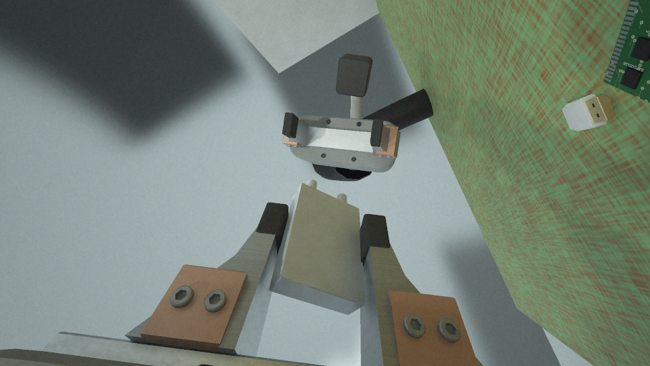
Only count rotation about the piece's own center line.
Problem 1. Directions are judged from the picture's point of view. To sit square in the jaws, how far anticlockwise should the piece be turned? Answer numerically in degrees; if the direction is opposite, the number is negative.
24
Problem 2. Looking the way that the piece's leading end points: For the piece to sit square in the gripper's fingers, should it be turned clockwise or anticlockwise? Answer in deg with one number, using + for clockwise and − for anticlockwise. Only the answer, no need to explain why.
-24
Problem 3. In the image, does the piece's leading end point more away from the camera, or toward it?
Away
